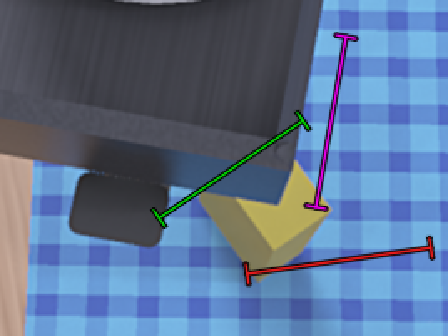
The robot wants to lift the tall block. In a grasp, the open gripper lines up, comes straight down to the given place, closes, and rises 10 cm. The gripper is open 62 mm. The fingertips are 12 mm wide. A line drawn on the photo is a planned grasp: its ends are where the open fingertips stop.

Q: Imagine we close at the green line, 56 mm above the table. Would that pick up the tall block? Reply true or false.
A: true
